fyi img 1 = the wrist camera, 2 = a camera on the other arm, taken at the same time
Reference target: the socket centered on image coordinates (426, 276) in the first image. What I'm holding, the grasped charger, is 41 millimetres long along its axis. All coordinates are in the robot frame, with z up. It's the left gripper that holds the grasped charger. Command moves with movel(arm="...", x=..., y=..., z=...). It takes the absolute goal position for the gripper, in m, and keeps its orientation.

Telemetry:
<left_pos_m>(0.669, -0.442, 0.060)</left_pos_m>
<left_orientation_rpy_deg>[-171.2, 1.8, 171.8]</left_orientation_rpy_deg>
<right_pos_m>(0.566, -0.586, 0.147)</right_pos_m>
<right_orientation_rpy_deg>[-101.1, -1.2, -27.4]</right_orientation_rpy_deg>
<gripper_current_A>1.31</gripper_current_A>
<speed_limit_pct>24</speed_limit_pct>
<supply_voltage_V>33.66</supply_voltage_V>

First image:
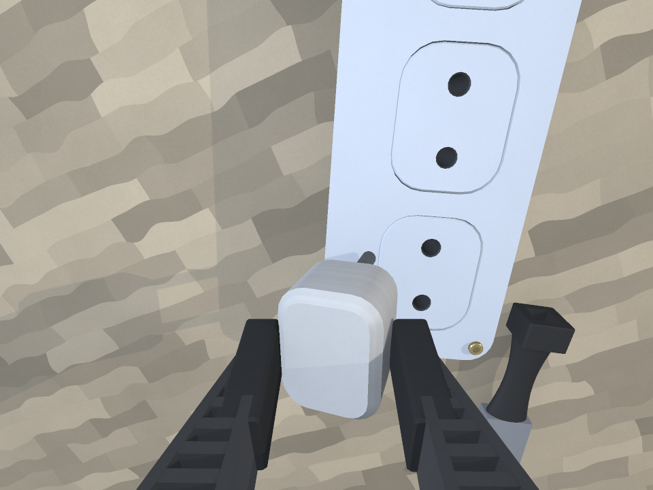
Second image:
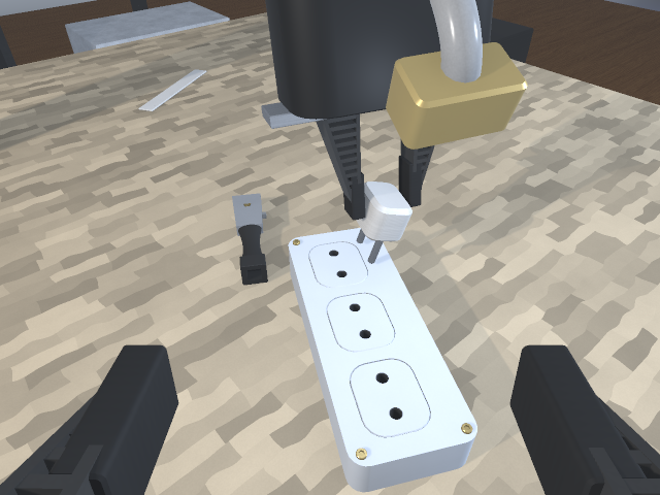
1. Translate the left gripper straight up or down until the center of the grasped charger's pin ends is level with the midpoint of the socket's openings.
movel(arm="left", x=0.669, y=-0.442, z=0.058)
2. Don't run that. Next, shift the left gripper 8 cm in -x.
movel(arm="left", x=0.589, y=-0.442, z=0.060)
